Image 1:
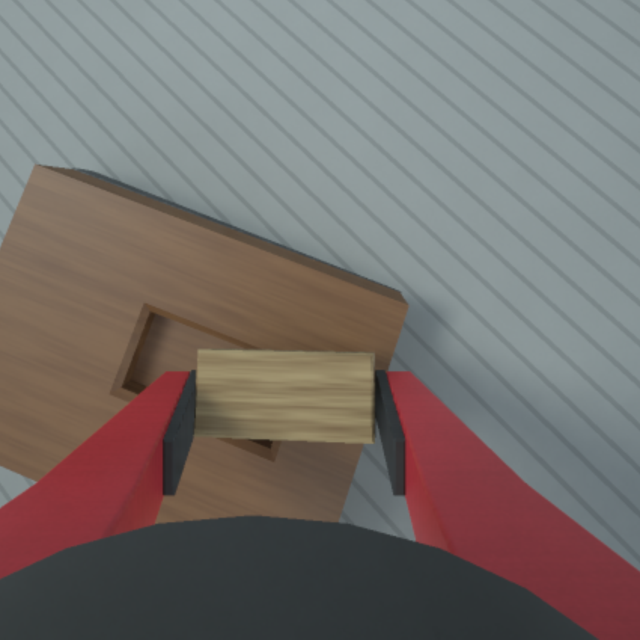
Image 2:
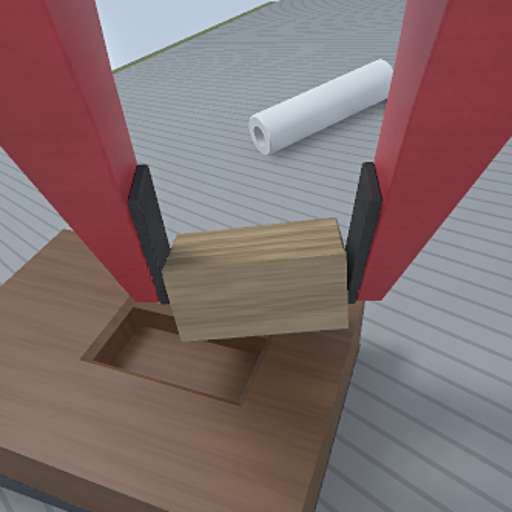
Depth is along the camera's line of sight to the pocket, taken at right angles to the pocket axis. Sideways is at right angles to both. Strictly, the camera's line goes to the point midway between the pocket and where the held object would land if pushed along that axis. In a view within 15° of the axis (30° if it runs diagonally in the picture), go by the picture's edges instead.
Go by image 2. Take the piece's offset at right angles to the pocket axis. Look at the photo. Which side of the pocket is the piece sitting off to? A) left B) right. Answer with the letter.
B

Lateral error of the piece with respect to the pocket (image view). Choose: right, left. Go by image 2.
Right

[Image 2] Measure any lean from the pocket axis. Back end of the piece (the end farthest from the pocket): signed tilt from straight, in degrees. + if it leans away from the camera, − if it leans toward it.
11.5°

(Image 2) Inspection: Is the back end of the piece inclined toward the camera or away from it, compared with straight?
The back end is inclined 11.5° away from the camera.

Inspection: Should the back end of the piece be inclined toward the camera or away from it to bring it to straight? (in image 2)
The back end should be inclined 11.5° toward the camera.

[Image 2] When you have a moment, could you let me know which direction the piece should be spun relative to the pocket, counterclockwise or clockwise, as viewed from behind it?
Clockwise

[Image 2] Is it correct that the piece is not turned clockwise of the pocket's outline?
Yes

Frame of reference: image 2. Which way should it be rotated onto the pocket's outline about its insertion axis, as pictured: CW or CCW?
CW
